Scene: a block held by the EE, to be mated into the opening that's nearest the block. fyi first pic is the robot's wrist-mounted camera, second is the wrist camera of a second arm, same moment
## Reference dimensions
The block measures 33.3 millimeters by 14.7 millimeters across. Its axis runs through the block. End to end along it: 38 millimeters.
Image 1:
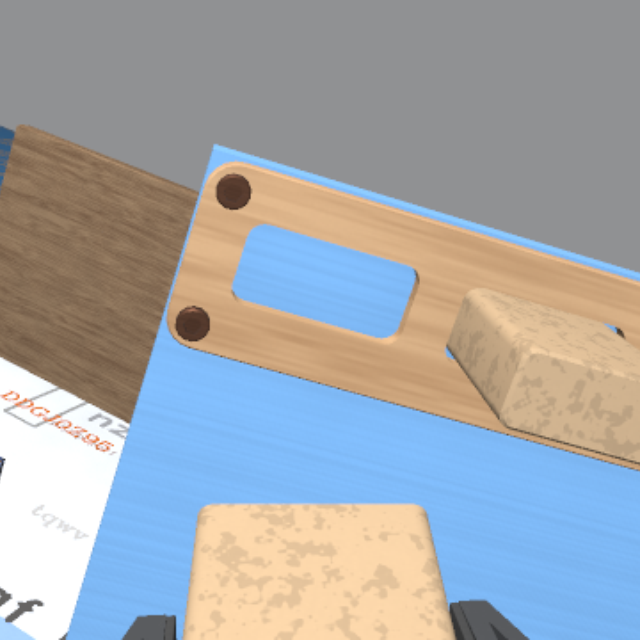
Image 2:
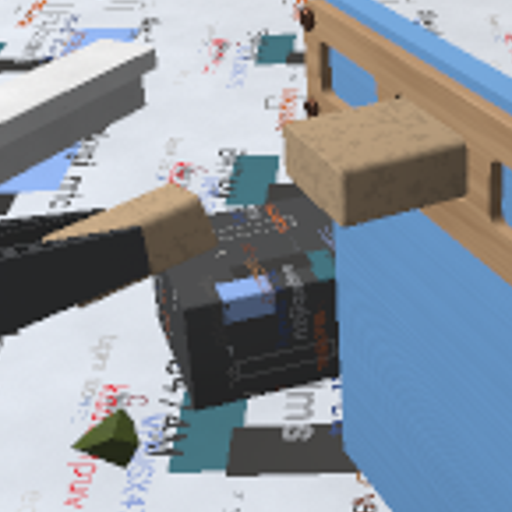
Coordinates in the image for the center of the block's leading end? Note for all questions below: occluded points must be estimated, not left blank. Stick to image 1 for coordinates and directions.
[311, 540]
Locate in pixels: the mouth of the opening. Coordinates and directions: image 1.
[326, 285]
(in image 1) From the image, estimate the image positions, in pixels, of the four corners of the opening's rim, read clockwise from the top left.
[252, 219], [424, 270], [396, 348], [227, 300]
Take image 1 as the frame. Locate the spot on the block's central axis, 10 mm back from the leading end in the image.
[314, 595]
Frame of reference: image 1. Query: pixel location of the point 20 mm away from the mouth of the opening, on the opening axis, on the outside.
[339, 318]
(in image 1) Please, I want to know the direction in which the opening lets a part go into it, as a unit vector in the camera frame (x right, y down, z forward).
[-0.06, -0.20, 0.98]
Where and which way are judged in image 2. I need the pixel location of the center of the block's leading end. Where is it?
[195, 212]
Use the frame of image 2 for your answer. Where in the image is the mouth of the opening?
[347, 86]
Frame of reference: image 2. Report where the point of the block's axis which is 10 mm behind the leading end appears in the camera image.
[160, 227]
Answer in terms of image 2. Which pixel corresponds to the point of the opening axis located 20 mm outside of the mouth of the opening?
[279, 100]
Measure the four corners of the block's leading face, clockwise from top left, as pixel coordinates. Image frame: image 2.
[172, 182], [199, 196], [219, 244], [190, 226]
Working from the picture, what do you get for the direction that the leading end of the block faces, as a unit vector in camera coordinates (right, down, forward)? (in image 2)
[0.87, -0.40, 0.30]
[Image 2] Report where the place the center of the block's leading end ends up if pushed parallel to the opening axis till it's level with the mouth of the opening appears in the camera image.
[351, 174]
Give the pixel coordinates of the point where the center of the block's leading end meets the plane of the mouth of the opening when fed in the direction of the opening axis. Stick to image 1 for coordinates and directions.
[288, 406]
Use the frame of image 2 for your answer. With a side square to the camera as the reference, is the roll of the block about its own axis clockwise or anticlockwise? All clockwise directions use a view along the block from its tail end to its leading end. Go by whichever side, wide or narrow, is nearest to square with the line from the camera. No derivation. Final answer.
clockwise
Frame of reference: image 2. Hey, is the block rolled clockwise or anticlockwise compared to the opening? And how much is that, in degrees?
18 degrees anticlockwise
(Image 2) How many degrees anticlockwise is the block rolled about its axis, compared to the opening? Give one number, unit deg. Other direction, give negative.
+18
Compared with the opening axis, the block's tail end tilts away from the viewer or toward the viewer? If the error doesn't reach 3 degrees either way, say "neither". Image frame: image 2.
away
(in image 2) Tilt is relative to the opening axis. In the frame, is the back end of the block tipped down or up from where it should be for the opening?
down
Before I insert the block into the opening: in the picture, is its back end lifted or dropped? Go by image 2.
Dropped
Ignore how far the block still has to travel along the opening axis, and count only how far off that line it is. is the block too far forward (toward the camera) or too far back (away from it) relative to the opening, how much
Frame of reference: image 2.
too far back, 11.0 mm
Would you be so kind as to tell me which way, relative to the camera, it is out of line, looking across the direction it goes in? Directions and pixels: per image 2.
Away from the camera
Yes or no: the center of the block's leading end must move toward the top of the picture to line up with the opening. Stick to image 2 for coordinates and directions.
yes
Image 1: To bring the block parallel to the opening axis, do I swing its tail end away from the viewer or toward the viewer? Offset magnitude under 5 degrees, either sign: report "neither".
toward
